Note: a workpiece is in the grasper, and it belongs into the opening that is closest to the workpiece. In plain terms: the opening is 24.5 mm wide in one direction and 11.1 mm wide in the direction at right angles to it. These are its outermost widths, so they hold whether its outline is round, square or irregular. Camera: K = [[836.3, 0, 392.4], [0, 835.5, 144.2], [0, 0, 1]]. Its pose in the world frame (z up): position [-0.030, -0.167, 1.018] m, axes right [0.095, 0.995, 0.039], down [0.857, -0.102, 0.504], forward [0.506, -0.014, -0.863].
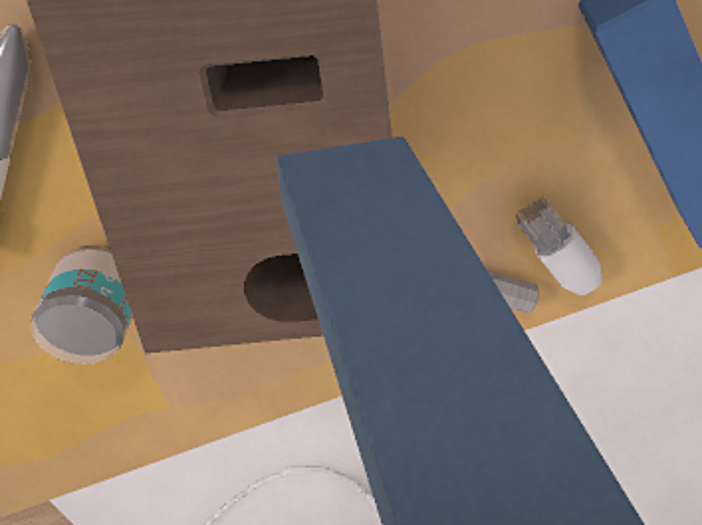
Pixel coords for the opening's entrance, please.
[264, 86]
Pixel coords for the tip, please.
[343, 168]
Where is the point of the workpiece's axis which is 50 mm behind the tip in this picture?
[431, 363]
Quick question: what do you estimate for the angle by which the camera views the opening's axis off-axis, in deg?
27°
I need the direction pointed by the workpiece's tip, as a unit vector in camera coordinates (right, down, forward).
[-0.27, -0.47, 0.84]
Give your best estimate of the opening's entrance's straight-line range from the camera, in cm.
18.5 cm
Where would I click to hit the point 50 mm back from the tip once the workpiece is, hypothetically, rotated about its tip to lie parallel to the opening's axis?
[338, 380]
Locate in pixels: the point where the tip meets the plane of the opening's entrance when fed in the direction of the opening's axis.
[345, 73]
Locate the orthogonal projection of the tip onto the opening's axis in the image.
[244, 184]
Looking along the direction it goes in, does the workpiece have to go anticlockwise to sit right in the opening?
Yes
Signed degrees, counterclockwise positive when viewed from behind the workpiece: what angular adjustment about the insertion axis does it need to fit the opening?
+4
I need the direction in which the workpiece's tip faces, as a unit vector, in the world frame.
[0.00, -0.24, -0.97]
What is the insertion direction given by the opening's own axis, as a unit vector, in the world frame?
[0.00, 0.00, -1.00]
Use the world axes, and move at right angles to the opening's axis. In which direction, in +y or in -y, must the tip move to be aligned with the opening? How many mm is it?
-y, 18 mm
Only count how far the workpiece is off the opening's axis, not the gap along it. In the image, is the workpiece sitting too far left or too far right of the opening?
Right
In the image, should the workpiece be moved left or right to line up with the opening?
Left
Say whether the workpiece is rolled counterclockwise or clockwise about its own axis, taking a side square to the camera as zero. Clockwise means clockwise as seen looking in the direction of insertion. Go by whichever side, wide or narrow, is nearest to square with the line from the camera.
Clockwise
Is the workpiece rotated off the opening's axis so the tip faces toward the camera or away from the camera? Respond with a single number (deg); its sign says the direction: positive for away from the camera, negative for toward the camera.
3
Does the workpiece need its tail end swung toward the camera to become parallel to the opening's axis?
No
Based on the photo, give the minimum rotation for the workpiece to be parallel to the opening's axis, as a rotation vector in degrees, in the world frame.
[14, 0, 0]
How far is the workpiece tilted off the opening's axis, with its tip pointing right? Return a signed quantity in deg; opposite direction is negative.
-13
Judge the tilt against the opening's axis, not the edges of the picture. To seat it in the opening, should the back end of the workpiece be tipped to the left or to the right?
left
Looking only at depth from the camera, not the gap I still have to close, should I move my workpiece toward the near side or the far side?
Toward the far side.
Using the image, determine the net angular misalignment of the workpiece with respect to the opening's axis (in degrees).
14°
